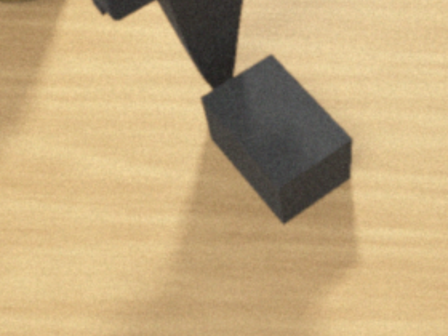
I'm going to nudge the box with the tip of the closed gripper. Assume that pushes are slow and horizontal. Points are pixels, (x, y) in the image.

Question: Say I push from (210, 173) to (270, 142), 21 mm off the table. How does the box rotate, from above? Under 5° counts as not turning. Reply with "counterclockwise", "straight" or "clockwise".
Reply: straight
